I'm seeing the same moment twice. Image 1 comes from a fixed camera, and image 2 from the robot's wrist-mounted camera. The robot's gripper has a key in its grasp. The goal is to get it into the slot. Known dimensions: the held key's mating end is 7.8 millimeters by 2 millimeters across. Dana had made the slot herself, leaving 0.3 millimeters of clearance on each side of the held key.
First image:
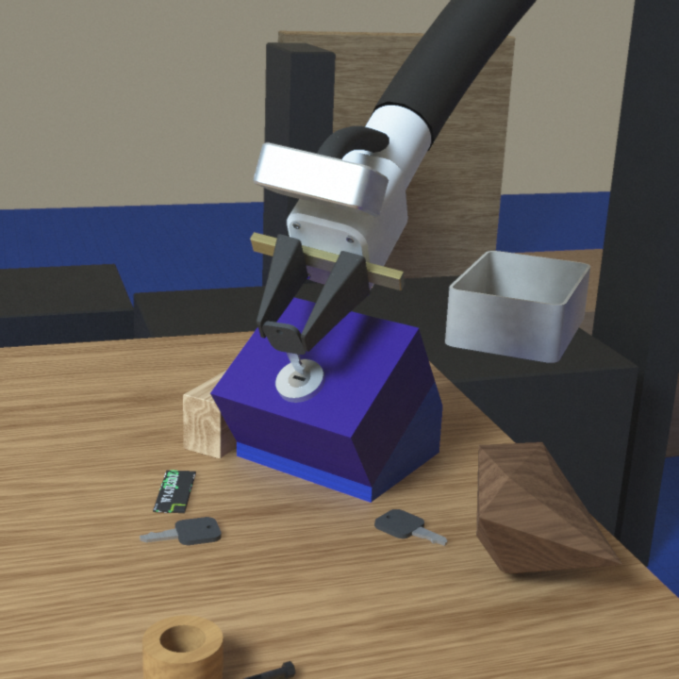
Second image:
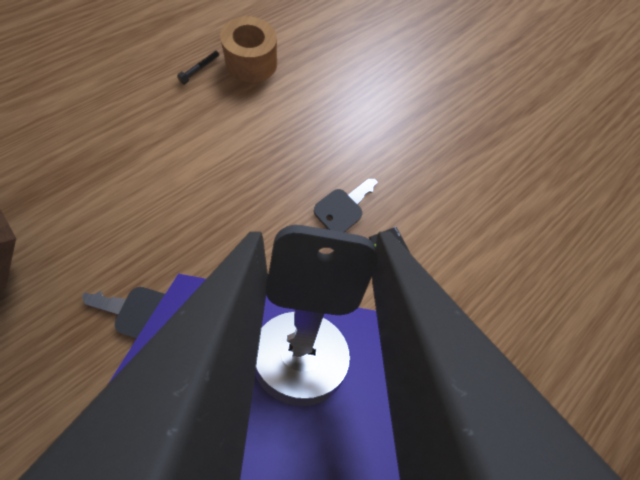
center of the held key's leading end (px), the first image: [303, 373]
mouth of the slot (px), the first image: [299, 378]
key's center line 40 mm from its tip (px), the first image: [280, 328]
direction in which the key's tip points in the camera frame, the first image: [0.30, 0.64, 0.70]
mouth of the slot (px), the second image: [302, 349]
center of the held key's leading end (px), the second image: [296, 353]
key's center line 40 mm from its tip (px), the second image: [327, 246]
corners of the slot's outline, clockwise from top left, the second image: [289, 343], [316, 348], [315, 356], [287, 351]
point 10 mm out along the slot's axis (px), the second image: [307, 329]
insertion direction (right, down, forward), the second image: [-0.17, 0.78, 0.60]
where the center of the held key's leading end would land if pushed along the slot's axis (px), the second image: [295, 357]
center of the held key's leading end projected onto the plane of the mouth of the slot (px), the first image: [304, 375]
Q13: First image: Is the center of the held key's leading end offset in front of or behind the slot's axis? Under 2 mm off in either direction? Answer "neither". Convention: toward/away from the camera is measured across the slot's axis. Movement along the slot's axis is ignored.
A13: neither
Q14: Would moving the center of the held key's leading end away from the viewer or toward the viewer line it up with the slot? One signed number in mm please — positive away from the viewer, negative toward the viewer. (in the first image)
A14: -1
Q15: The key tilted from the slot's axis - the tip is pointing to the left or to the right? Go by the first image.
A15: right
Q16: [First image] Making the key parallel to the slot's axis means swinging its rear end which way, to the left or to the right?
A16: right
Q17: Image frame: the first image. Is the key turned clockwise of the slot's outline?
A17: No.
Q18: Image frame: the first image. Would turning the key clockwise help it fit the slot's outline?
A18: Yes.
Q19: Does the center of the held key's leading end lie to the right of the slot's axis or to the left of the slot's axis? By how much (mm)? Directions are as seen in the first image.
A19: right, 3 mm
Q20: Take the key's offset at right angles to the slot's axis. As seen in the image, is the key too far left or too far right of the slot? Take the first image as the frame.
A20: Too far right
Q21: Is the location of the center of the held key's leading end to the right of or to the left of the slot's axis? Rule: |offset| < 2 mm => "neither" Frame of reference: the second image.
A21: neither
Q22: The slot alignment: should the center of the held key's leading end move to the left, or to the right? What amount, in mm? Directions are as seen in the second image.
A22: right, 1 mm
